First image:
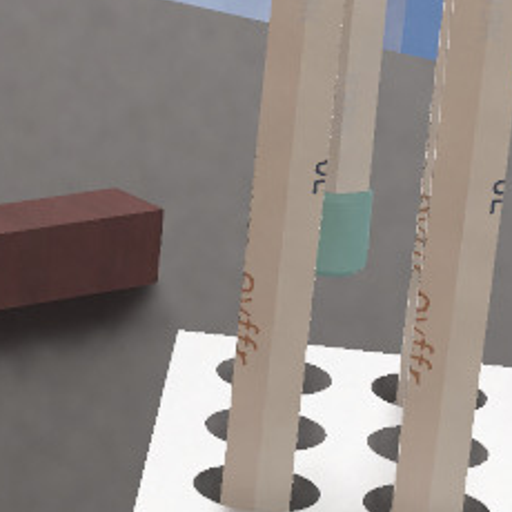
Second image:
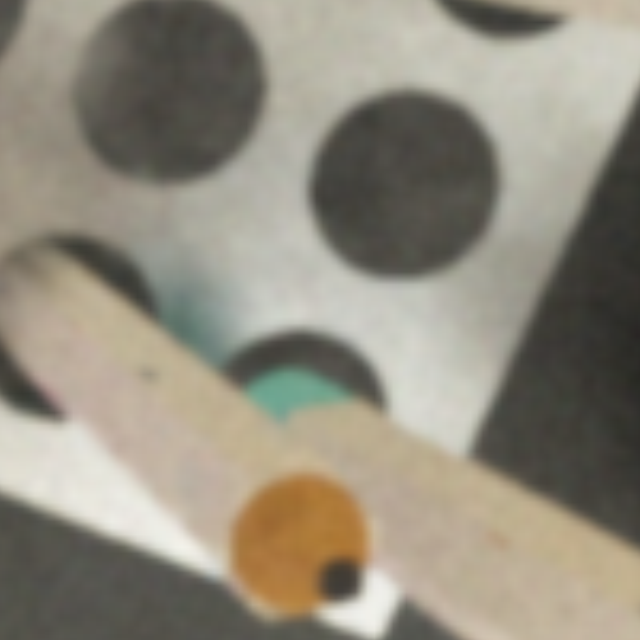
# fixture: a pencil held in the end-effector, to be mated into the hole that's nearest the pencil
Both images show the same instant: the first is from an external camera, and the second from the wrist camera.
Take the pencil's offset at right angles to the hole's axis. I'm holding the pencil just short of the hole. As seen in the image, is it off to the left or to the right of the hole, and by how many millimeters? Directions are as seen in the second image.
To the left, 4.6 mm
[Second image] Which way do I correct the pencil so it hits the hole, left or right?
right
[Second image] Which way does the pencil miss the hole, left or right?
left
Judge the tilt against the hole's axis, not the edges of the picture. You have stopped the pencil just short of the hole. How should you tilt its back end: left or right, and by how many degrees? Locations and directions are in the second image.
Left, 2°
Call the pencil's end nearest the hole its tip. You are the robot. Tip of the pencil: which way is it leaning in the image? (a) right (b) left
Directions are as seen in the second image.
b
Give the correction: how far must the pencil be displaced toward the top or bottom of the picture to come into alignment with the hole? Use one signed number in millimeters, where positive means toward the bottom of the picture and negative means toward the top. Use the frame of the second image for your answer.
+2.2 mm
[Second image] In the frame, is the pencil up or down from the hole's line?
It's up from the line in the frame.
